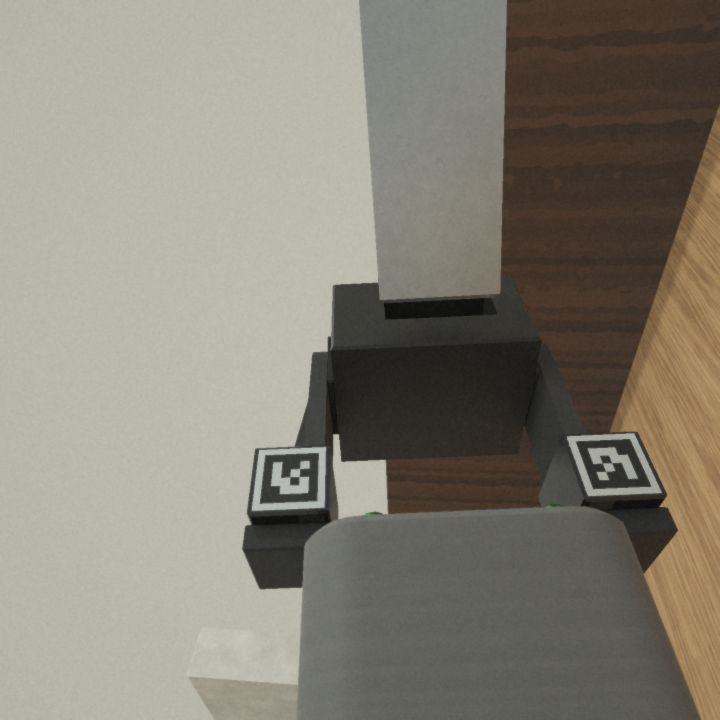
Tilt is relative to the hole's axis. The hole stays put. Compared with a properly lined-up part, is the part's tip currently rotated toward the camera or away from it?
The tip is rotated 15° toward the camera.

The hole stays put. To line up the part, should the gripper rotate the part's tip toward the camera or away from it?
Rotate the tip 15° away from the camera.

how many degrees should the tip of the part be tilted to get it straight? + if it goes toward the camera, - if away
-15°

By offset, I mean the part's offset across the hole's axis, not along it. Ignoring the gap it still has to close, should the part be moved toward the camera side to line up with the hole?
No

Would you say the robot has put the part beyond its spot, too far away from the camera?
No

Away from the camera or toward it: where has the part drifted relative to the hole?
Toward it

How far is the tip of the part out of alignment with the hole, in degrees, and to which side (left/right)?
4 degrees, right

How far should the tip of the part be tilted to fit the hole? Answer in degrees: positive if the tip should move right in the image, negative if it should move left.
-4°
